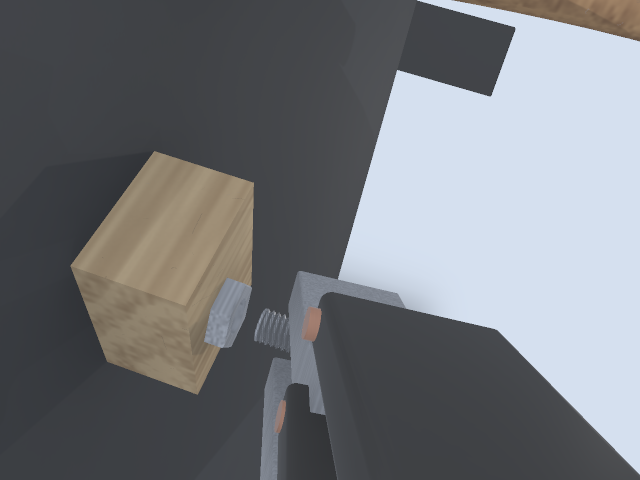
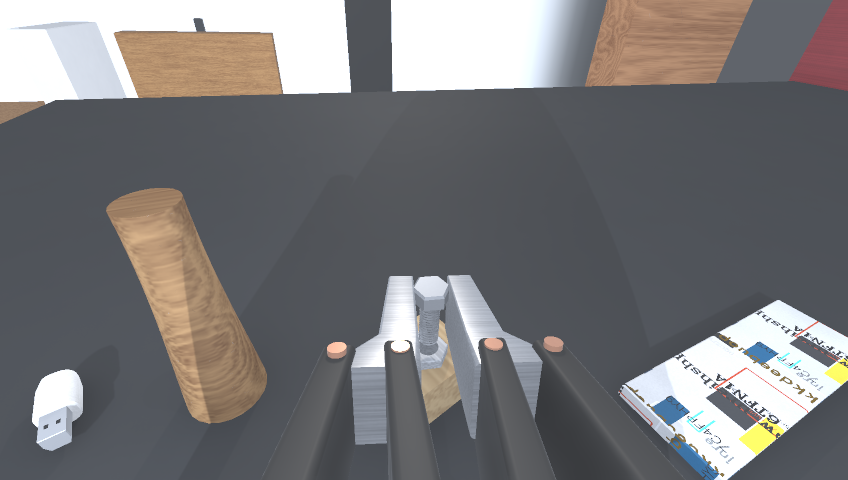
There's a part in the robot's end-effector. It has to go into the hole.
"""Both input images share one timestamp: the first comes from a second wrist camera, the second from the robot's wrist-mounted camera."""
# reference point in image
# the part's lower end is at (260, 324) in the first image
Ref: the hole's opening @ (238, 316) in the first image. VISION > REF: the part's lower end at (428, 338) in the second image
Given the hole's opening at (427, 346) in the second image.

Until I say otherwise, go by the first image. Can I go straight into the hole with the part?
Yes. It's lined up and straight, so slide it straight in.
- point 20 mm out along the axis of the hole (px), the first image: (322, 345)
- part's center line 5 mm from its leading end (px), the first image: (280, 331)
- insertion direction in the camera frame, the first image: [-0.94, -0.31, 0.11]
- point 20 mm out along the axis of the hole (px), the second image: (429, 311)
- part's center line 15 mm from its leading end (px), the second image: (429, 311)
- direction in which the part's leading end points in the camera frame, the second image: [-0.03, 0.83, 0.56]
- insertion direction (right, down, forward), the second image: [-0.03, 0.83, 0.56]
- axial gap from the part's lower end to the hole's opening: 5.3 mm
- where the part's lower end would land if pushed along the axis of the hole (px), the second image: (427, 346)
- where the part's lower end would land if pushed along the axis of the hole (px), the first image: (238, 316)
